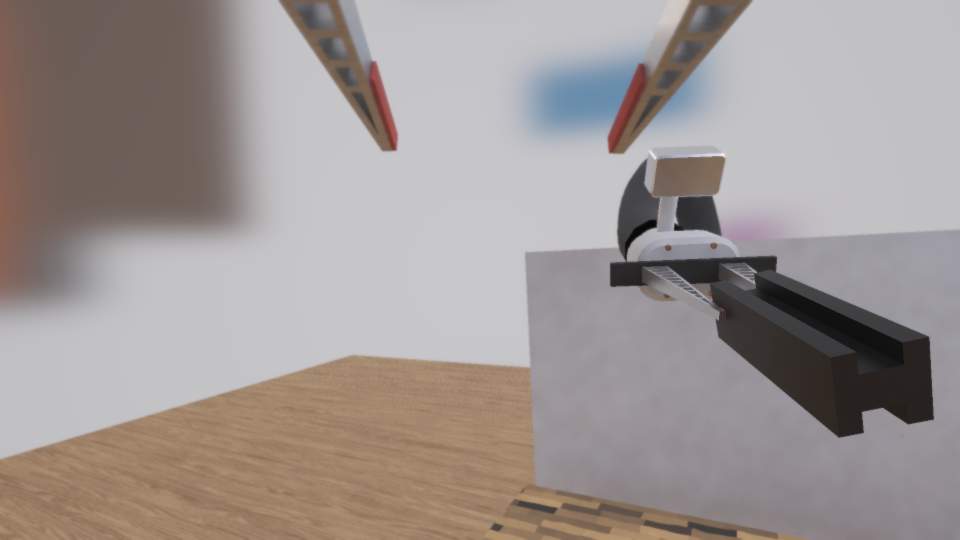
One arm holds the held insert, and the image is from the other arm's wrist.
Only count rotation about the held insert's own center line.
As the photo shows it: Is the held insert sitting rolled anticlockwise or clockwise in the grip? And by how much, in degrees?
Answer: Anticlockwise, 11 deg
